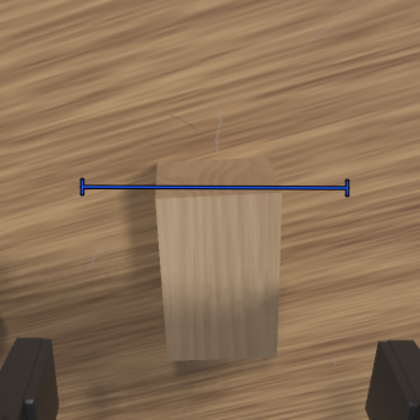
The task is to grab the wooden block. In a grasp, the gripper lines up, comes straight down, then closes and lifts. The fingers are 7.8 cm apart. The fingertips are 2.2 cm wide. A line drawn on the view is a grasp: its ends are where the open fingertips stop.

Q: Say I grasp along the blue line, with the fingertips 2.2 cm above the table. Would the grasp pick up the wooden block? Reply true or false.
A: true
